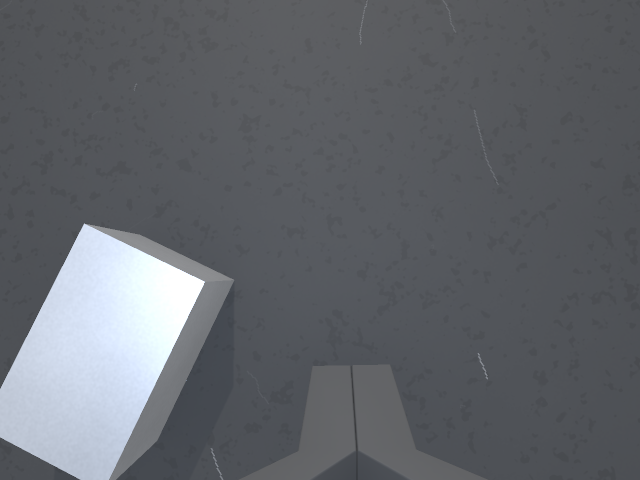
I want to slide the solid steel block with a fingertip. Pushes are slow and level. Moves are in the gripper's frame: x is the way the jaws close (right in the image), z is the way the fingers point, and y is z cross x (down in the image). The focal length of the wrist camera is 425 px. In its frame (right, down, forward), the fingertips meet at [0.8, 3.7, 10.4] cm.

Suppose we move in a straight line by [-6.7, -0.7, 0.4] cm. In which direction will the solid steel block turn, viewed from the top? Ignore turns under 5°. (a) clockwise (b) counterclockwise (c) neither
a
